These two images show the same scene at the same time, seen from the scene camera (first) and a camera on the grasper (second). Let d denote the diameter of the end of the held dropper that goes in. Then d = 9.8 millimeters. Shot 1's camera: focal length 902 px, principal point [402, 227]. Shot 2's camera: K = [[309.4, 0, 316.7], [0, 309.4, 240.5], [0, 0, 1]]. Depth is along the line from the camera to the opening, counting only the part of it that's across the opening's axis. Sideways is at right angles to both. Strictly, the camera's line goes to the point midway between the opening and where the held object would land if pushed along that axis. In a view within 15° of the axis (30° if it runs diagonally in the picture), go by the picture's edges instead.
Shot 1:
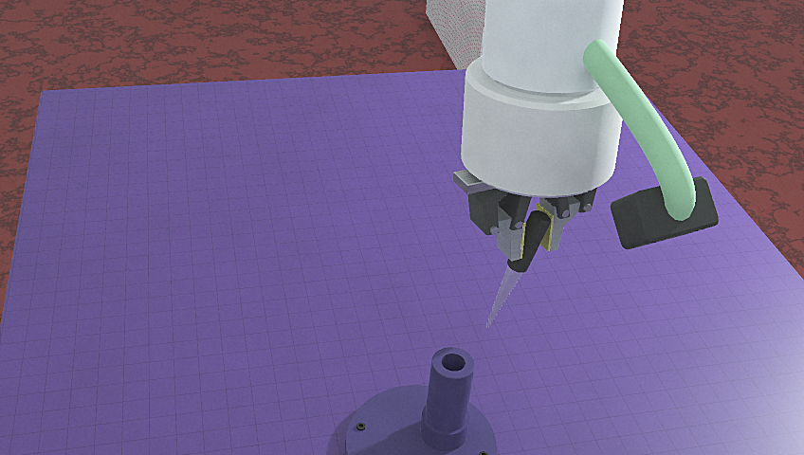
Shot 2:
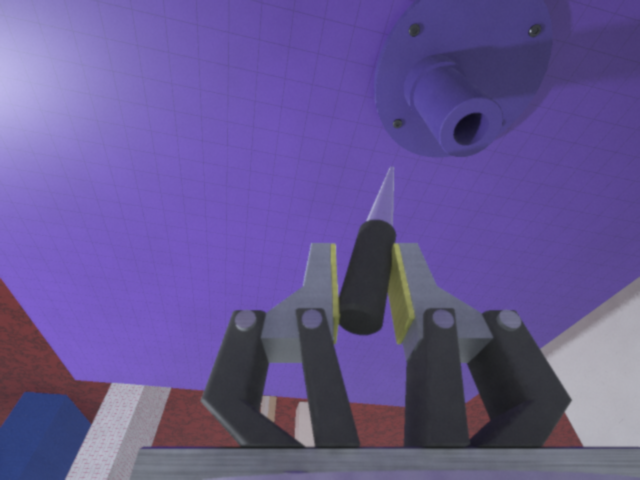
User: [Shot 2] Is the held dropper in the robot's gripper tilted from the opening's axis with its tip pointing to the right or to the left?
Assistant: Right
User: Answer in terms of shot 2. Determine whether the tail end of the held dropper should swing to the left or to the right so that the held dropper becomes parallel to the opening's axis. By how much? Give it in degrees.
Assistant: Right, 12°
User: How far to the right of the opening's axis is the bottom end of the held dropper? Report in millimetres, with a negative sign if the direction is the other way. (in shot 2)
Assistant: -34
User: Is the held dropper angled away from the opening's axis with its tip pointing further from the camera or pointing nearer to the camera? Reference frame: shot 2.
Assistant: Further
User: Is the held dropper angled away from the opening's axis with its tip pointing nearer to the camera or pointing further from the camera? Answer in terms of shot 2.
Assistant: Further
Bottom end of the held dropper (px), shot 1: [487, 326]
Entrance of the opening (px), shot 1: [453, 362]
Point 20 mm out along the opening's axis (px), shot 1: [456, 337]
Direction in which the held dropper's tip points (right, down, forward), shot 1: [-0.32, 0.81, 0.50]
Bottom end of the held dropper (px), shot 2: [391, 168]
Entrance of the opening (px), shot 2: [470, 129]
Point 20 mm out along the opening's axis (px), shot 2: [491, 152]
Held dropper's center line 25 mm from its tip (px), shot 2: [385, 199]
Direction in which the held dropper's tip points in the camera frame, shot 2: [0.28, -0.64, 0.72]
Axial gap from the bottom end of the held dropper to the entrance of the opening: 3 mm
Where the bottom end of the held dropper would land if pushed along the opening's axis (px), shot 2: [390, 164]
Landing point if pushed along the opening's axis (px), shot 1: [486, 331]
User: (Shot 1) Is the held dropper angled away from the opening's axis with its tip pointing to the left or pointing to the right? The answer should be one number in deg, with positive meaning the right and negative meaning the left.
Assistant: -14
